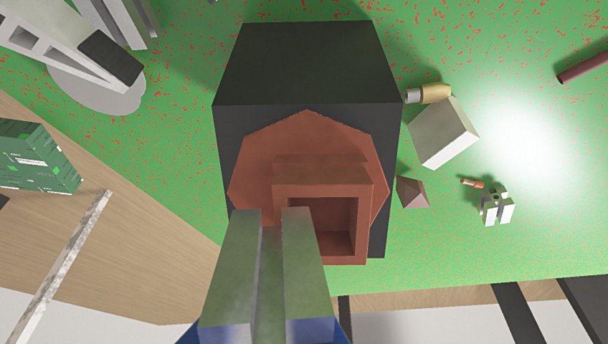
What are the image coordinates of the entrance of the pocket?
(321, 228)
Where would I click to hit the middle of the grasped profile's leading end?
(272, 239)
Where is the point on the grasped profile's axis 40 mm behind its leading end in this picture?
(271, 325)
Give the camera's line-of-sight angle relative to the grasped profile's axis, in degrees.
36°
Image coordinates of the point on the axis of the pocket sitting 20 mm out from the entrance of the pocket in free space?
(324, 259)
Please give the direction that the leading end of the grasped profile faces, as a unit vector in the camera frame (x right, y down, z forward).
[-0.11, -0.38, 0.92]
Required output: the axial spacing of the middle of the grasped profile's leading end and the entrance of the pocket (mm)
6.1 mm
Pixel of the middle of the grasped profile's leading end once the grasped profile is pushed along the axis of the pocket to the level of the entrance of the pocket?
(274, 230)
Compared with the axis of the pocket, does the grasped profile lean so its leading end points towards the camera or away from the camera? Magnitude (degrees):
Away, 1°
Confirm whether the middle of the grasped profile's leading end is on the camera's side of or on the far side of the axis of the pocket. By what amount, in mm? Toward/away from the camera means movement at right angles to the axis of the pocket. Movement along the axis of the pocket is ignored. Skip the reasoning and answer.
Far side, 3.2 mm
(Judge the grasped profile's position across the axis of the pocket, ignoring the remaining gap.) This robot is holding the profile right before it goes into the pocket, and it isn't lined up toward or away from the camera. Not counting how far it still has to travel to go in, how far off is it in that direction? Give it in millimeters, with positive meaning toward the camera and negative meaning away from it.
-3.2 mm
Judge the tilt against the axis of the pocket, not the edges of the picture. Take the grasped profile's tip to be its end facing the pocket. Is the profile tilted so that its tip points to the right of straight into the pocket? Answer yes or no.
no
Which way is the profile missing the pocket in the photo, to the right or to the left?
It's missing it to the left.
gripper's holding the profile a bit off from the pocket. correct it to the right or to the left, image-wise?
to the right
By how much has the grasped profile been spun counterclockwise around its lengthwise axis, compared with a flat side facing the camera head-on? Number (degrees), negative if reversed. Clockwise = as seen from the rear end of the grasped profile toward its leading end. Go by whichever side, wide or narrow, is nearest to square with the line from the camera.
+3
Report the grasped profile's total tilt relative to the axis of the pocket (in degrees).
7°
